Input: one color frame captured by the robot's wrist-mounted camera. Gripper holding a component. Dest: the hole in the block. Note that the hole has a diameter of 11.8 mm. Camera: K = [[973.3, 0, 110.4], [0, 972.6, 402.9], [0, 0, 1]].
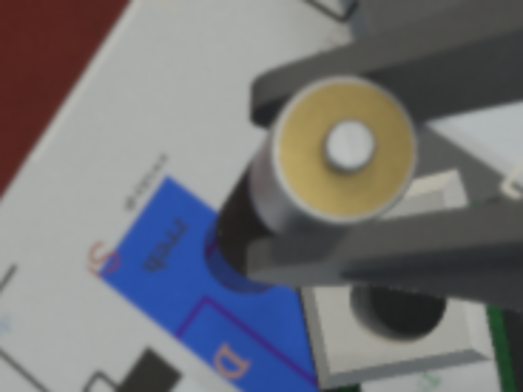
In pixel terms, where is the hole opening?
[397, 298]

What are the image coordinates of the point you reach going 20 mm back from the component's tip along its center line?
[280, 215]

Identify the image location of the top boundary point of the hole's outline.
[399, 250]

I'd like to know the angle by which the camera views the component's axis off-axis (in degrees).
13

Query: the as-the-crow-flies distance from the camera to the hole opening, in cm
12.7 cm

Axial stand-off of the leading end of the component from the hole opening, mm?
Unclear from nearly end-on: roughly 9 to 23 mm. A side view would help.

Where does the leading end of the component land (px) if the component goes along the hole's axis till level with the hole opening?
[275, 251]

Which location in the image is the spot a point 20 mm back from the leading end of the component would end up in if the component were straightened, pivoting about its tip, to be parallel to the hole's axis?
[199, 245]

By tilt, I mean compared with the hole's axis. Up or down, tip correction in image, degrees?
Up 8°

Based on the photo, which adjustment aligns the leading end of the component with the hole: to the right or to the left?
right

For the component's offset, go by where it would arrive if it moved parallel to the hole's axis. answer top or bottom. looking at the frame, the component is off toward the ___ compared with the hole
top

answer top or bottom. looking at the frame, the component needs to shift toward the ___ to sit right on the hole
bottom

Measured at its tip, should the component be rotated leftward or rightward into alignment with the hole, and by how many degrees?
Rightward, 22°

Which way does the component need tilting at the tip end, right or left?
Right
